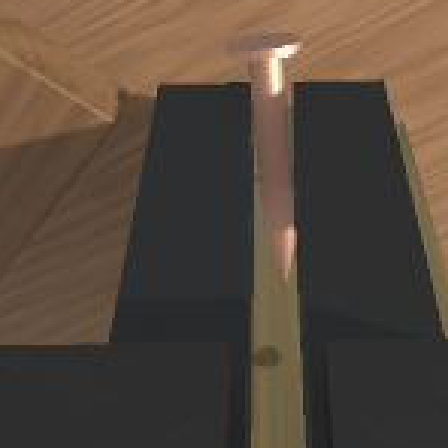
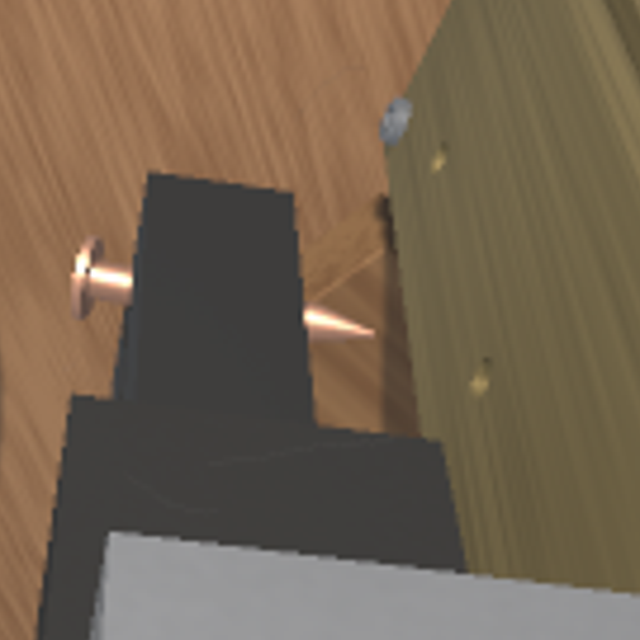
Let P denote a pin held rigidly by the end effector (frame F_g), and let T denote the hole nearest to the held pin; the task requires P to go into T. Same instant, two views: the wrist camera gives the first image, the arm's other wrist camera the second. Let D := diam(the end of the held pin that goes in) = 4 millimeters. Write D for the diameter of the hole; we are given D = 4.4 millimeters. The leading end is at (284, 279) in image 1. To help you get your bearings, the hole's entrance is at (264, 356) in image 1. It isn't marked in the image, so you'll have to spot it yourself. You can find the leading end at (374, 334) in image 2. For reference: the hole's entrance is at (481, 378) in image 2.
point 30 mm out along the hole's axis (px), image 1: (309, 154)
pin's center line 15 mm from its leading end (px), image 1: (274, 165)
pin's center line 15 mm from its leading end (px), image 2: (226, 305)
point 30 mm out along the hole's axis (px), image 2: (201, 286)
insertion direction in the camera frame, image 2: [0.94, 0.31, 0.17]
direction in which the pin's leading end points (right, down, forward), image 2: [0.97, 0.20, -0.12]
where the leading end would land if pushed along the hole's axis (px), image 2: (483, 371)
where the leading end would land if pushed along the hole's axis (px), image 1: (268, 353)
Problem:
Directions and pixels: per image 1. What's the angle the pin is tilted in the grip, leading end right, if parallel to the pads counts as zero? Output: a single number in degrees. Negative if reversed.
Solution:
4
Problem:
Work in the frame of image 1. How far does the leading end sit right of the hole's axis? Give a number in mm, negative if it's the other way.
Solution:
0
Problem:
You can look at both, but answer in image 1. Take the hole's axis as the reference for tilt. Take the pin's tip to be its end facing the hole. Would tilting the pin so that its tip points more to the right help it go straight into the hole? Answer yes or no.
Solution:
no
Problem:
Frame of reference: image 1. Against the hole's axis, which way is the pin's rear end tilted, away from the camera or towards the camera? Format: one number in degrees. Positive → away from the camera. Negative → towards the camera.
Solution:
8
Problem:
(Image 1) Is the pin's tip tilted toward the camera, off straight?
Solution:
Yes.
